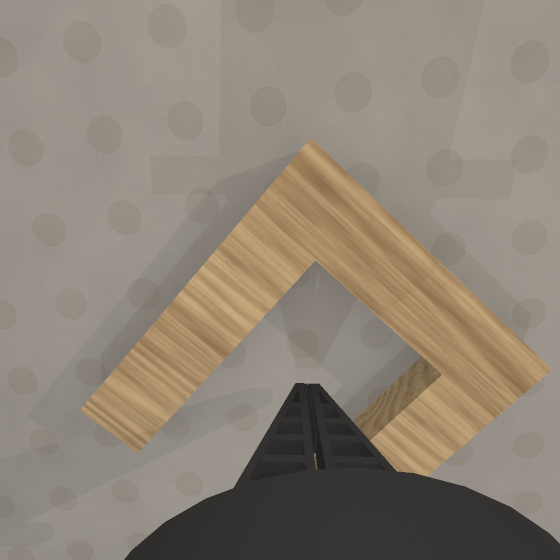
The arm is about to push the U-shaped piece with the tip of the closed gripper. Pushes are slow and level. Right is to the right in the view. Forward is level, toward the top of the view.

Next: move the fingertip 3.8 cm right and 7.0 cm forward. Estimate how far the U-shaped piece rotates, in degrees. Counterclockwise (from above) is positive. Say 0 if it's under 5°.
0

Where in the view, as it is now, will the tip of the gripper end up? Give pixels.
[413, 216]

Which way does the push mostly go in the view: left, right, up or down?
up

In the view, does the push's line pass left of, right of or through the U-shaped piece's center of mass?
Through it
